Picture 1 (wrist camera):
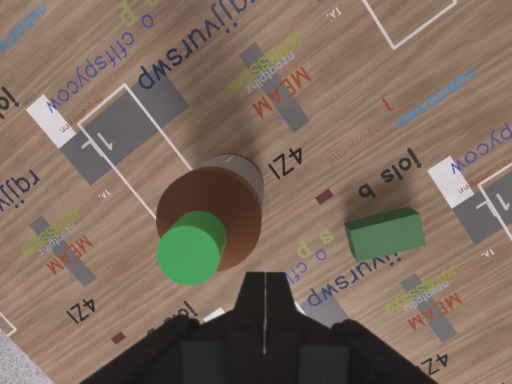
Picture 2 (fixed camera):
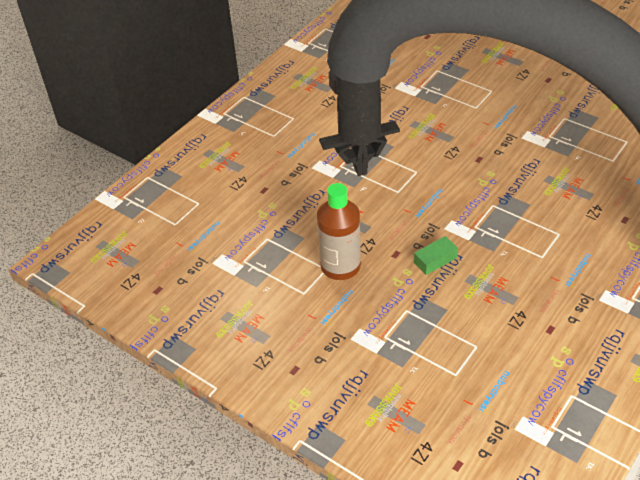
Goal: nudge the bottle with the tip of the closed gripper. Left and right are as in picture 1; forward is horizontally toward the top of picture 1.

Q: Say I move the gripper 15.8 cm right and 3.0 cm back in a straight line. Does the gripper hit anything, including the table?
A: No.
